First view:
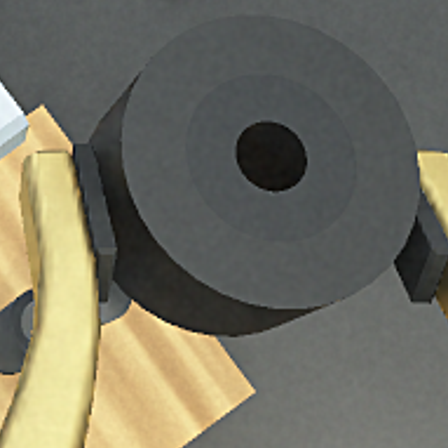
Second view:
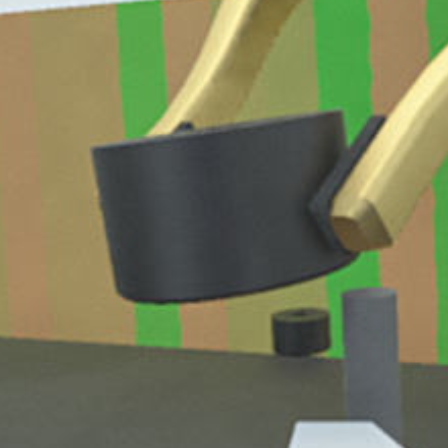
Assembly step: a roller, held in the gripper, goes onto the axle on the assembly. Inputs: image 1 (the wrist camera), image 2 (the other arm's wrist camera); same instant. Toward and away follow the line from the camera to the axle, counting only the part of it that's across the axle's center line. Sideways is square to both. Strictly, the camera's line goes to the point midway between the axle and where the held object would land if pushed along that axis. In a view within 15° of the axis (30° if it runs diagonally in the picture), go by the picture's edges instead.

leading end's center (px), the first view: [210, 201]
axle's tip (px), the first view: [102, 290]
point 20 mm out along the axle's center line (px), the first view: [138, 270]
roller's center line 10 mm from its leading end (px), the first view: [240, 179]
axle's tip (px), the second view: [368, 292]
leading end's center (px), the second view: [242, 272]
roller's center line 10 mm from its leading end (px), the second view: [230, 197]
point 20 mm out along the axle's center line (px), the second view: [362, 140]
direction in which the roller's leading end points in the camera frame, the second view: [0.15, 0.98, 0.10]
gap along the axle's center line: 0.0034 m
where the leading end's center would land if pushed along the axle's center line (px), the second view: [243, 298]
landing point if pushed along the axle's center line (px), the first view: [202, 206]

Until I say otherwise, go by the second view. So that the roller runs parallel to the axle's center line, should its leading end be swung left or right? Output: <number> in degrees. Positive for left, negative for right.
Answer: 6.1

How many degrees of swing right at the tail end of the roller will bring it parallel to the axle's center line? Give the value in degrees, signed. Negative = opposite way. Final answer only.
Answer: 6.1

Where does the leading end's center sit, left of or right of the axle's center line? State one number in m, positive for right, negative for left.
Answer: -0.0163

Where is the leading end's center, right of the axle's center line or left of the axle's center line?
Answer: left

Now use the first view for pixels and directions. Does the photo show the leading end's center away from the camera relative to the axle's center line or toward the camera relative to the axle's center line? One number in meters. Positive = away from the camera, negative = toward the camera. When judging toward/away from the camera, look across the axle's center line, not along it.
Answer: 0.0161

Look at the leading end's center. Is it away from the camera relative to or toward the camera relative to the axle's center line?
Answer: away

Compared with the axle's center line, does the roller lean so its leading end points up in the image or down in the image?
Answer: down

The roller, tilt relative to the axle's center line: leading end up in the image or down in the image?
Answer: down
